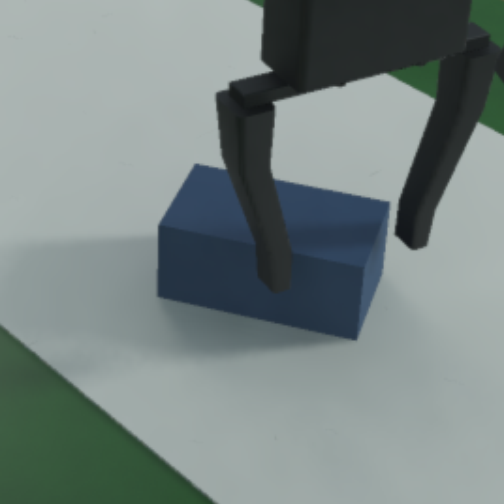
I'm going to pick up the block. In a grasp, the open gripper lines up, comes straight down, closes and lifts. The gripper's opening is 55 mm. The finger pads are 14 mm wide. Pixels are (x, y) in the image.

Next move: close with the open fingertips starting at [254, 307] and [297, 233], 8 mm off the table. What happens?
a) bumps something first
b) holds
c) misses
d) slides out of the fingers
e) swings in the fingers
b
